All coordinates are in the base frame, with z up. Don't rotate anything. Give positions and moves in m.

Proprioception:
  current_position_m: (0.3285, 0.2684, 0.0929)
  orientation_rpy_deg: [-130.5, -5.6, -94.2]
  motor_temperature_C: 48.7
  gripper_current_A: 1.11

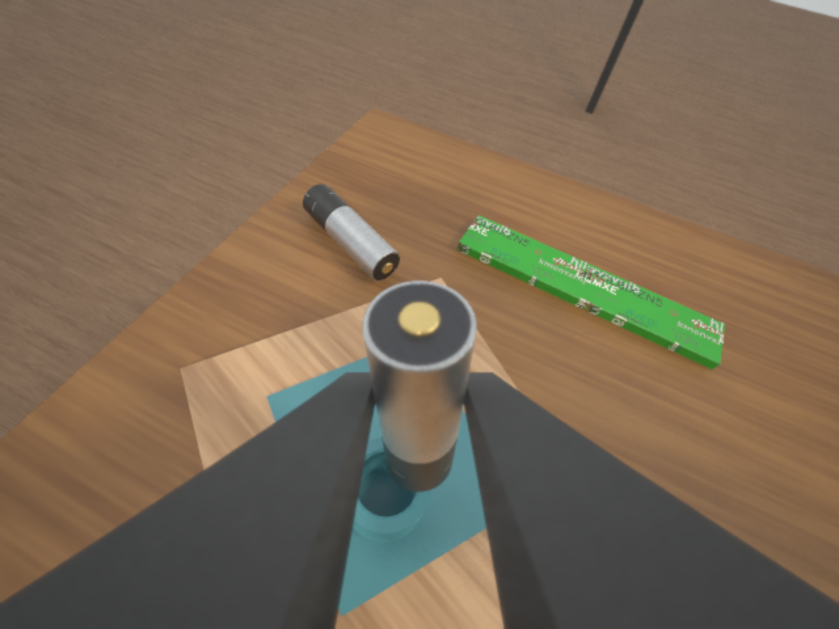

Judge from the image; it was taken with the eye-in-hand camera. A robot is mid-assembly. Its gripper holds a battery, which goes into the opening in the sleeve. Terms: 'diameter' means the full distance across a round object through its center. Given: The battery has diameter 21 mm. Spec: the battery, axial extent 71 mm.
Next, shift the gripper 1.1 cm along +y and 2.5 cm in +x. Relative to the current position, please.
(0.0250, 0.0110, 0.0000)
